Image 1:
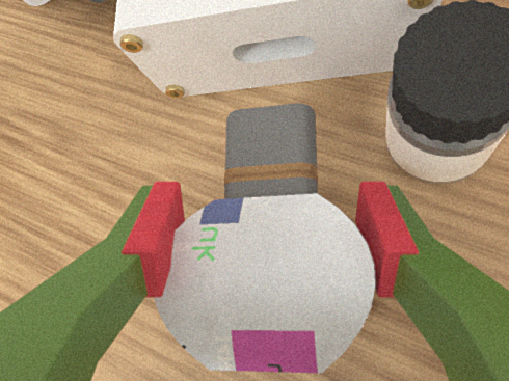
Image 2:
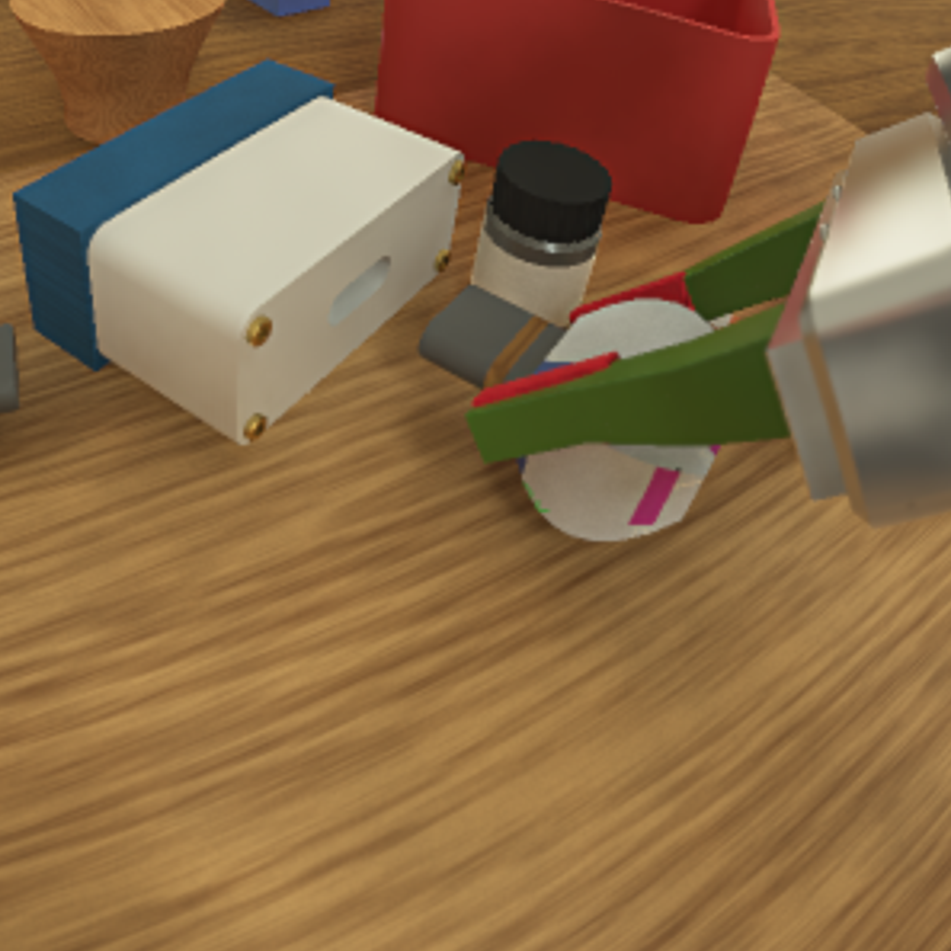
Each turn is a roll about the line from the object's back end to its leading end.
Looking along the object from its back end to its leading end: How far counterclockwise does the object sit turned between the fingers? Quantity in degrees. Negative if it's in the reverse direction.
13
